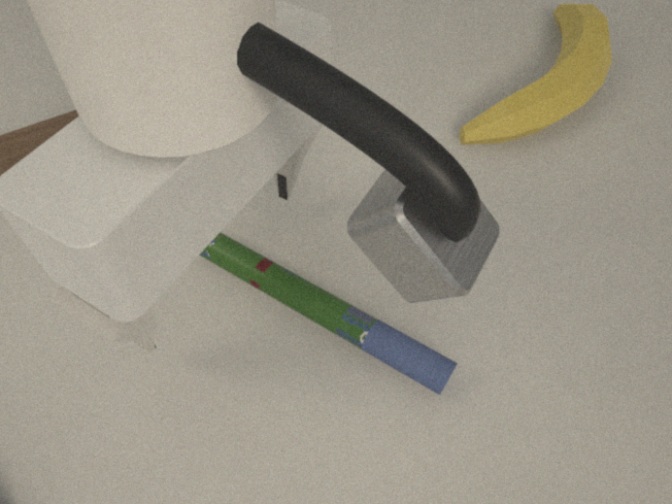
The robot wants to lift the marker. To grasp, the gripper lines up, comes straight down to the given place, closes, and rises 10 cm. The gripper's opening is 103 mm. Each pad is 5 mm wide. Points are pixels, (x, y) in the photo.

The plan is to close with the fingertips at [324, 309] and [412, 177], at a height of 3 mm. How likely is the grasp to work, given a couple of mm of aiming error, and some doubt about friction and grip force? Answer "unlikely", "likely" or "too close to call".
unlikely
